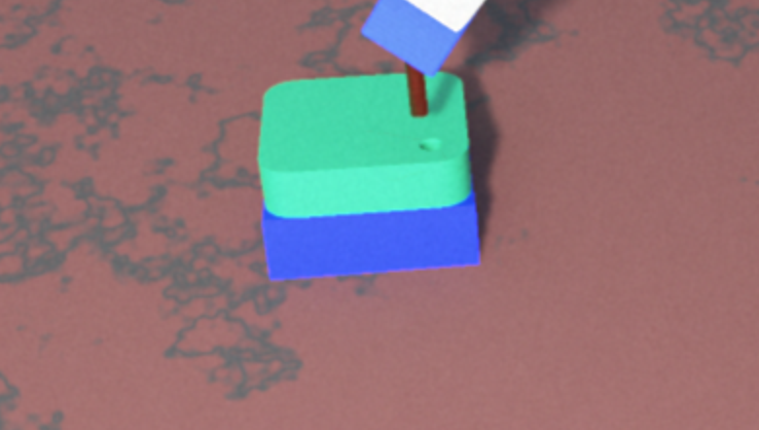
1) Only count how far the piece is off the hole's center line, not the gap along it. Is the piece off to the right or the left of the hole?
It's off to the left.
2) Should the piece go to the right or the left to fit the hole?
It should go to the right.
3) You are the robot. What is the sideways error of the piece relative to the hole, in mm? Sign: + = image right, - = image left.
-2 mm
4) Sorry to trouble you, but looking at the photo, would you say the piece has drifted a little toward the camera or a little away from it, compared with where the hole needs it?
away
